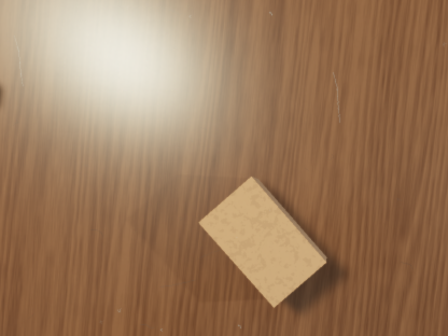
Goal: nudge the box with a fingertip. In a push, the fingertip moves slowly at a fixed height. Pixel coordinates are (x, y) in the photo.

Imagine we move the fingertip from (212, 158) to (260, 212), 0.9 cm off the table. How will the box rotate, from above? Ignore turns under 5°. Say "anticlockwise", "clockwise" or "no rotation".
clockwise
